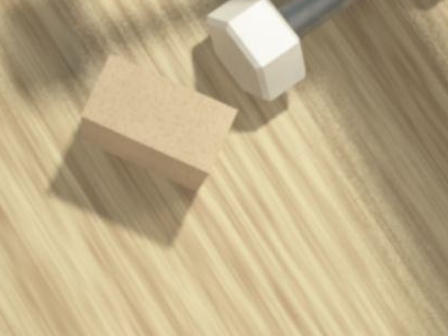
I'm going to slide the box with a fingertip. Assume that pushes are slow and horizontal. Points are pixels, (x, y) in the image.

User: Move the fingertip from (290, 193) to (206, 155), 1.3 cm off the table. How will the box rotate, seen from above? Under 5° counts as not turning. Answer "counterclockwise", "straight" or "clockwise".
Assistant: straight
